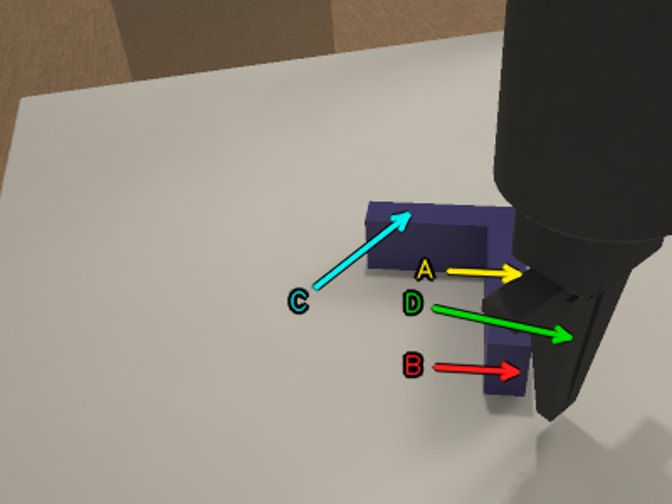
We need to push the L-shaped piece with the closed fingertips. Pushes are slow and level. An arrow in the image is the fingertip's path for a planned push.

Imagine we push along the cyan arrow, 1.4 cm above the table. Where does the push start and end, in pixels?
From (316, 287) to (407, 215)

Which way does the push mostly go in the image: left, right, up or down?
right

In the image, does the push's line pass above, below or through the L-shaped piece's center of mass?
Above it

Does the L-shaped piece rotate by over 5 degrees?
Yes.
